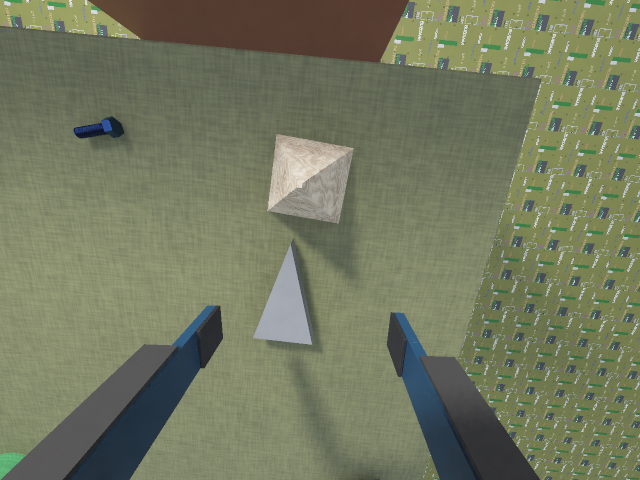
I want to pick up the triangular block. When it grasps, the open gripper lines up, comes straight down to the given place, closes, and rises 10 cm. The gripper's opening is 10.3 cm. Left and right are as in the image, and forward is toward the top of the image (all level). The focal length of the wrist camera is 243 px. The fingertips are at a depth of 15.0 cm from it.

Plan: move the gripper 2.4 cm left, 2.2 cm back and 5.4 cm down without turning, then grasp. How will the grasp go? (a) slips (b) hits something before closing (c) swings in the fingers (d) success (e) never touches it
d

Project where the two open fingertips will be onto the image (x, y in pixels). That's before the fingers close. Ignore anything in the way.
[223, 306] and [342, 311]
